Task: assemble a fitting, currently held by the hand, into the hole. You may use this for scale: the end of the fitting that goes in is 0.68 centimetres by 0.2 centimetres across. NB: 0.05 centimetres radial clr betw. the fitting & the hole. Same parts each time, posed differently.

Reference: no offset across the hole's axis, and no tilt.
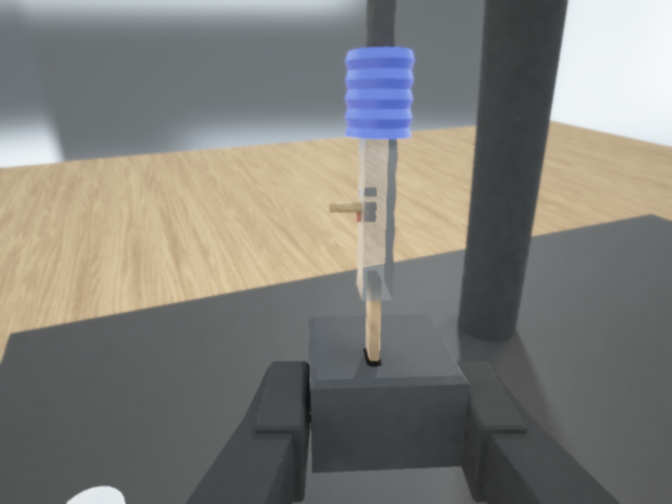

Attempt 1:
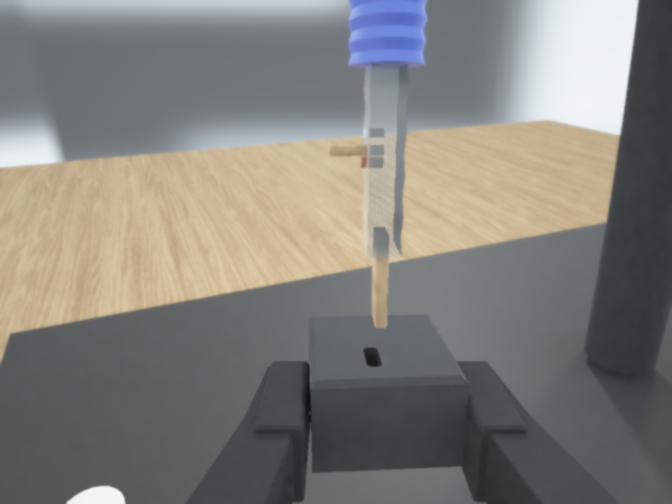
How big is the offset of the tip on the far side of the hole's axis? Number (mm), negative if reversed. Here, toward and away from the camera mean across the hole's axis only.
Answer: -8
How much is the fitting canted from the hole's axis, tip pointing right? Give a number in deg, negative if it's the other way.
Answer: 0
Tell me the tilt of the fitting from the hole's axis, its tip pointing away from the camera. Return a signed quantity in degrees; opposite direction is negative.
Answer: 0
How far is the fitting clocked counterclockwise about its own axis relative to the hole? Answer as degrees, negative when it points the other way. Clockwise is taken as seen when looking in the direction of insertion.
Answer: -2
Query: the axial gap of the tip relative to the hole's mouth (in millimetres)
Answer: 12 mm

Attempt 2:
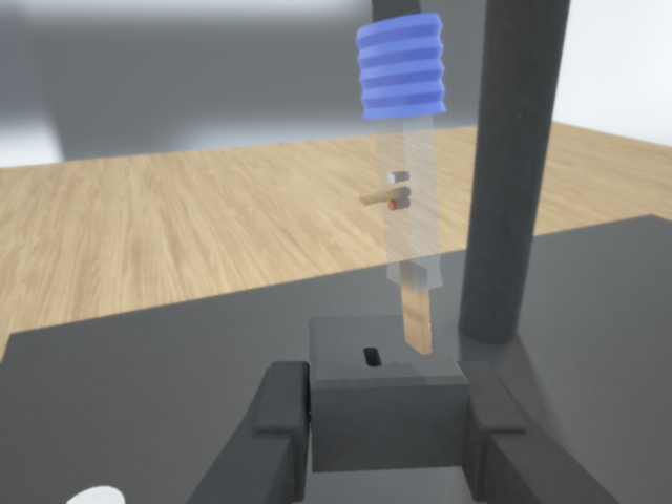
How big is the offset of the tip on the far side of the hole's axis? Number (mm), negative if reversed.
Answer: -4
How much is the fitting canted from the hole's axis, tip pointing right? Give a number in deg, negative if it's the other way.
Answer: 6
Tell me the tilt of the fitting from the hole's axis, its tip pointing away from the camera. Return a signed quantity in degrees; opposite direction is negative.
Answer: 1
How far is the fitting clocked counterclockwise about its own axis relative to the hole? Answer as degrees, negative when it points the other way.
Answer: 19
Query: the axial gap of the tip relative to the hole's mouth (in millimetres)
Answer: 5 mm

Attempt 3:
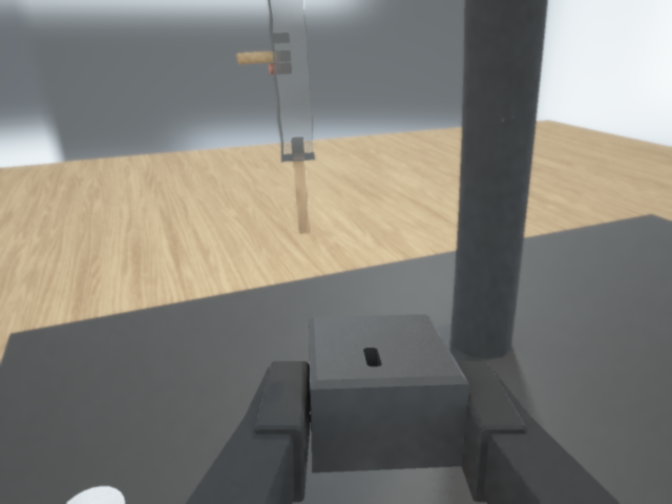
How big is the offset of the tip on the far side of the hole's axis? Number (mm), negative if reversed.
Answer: -1
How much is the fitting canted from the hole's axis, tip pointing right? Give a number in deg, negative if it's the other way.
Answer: 3
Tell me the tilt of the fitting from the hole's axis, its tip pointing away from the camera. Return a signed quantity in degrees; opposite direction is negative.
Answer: 2
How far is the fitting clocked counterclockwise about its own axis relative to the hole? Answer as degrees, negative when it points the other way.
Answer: 0
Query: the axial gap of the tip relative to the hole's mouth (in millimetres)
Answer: 26 mm

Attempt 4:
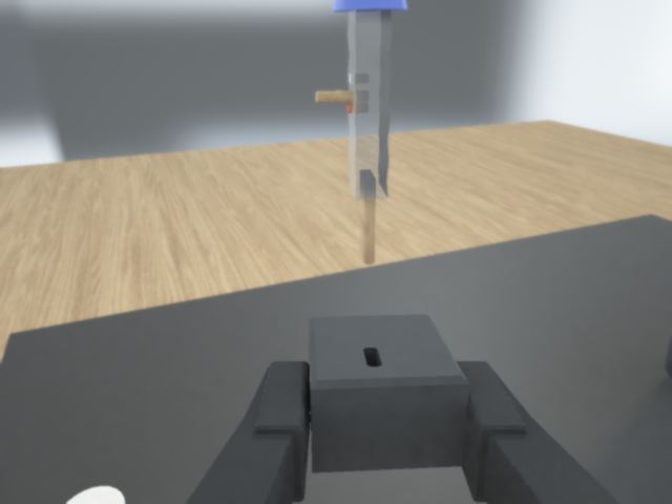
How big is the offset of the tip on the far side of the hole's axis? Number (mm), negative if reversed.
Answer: 1
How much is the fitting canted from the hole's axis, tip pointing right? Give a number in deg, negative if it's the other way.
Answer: 1
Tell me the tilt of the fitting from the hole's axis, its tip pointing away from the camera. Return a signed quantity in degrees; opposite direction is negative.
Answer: 7
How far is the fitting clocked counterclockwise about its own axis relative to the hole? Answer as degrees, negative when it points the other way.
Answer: 2
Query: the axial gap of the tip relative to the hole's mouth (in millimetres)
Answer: 20 mm

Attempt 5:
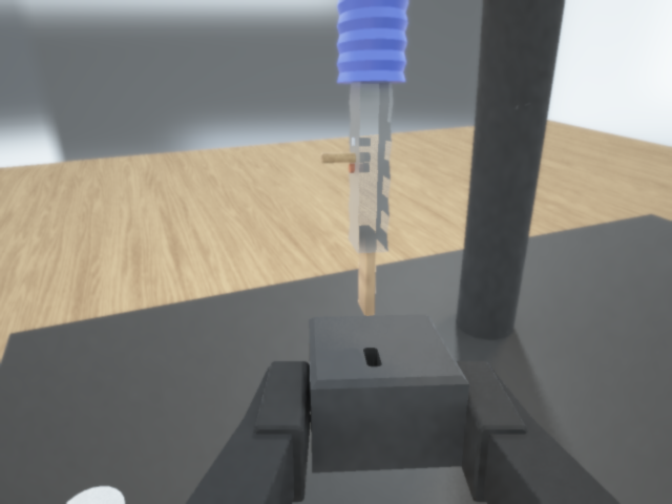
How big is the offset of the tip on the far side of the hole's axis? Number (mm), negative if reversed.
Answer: 1
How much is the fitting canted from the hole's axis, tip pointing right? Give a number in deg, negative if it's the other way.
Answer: 0
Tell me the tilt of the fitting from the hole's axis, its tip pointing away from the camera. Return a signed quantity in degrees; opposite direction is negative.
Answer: 0
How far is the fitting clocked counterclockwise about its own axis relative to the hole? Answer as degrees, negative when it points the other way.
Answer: 5
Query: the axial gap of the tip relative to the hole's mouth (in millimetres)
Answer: 10 mm

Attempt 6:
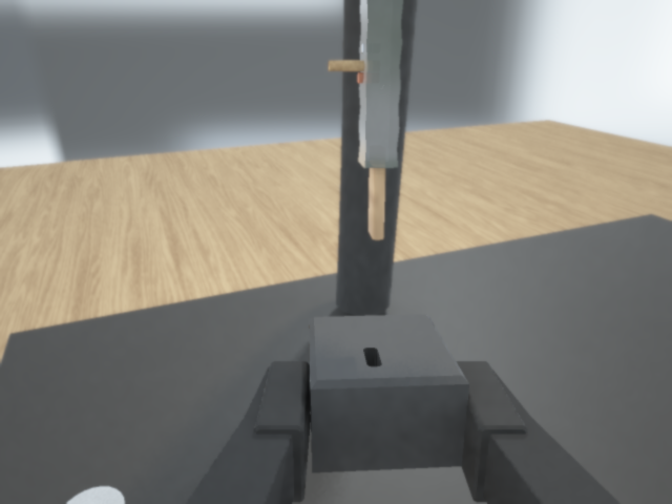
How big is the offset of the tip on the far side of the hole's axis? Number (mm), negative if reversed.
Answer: 0
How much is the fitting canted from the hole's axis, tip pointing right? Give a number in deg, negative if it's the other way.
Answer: 0
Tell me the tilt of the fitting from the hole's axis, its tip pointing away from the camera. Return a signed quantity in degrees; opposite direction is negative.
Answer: 0
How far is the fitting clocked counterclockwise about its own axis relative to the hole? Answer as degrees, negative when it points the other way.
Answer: 0
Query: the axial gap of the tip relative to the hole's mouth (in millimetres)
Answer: 25 mm

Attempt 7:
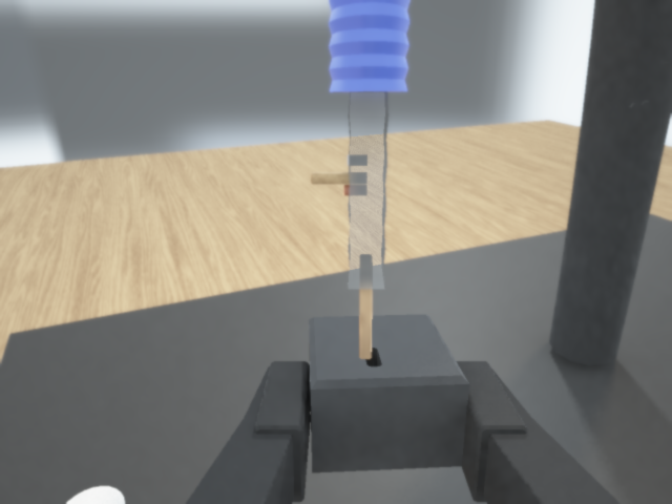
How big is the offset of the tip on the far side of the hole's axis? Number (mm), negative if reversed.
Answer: -12
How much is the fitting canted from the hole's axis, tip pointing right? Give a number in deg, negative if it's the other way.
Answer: 0
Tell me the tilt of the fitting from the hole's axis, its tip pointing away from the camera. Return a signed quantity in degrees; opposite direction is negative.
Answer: 0
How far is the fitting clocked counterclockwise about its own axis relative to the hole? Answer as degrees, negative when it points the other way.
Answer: -6
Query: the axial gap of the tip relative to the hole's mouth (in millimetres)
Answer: 8 mm
